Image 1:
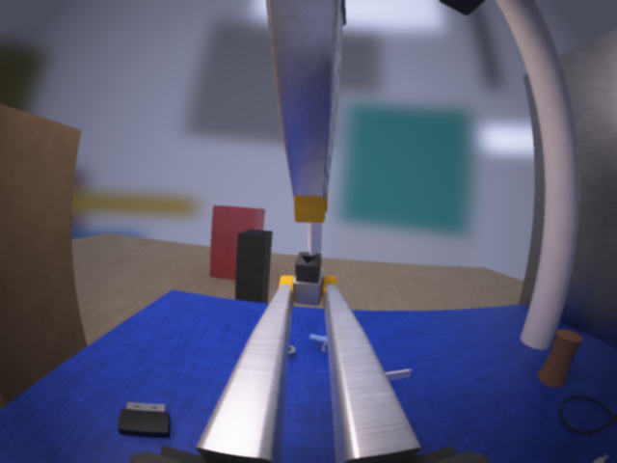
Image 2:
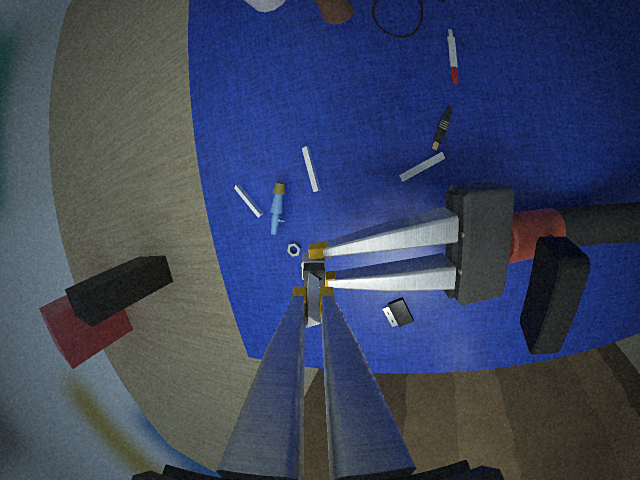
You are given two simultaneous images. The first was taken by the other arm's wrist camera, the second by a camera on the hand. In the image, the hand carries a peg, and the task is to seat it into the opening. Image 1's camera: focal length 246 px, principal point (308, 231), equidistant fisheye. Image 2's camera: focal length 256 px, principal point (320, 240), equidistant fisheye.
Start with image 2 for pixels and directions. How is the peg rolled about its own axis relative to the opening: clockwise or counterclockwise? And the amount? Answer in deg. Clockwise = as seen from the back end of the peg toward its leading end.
clockwise, 8°

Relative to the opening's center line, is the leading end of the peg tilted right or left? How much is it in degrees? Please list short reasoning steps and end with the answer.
Leading end at (311, 277)
50 mm back along its center line: (311, 318)
If it were straight, that would be at (311, 318)
The difference has a component of 0.0 px left
At about 1.74 px/mm, that's 0.0 / 1.74 = 0.0 mm
Its back end leans asin(0.0 / 50) = 0° that way
=> 0°

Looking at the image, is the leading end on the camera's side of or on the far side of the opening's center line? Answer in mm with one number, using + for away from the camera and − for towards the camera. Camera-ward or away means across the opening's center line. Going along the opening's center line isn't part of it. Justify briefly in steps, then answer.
Image 2: leading end at (311, 277), opening at (314, 278)
Image 1: leading end at (313, 252), opening at (308, 258)
Let g be the gap along the axis, d the offset away from image 2's camera, and s the offset to the right in image 2
s ≈ -1.8 mm
In image 2 it looks -1.0 mm out along the axis: 0.48 g + 0.88 d + 0.01 s = -1.0
In image 1 it looks 3.5 mm out along the axis: 0.86 g + 0.08 d - 0.5 s = 3.5
Solving: g = 3.3 mm, d = -2.9 mm
=> -2.9
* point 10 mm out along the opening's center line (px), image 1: (308, 244)
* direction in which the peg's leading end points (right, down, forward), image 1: [0.01, 0.91, 0.41]
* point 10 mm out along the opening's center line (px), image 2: (314, 285)
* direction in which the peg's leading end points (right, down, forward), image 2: [-0.03, -0.34, 0.94]
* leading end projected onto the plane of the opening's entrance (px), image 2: (311, 275)
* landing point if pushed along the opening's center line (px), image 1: (313, 257)

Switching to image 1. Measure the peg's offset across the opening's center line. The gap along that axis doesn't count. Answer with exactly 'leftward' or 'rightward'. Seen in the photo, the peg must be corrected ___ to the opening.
leftward

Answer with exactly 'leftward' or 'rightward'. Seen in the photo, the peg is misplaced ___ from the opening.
rightward
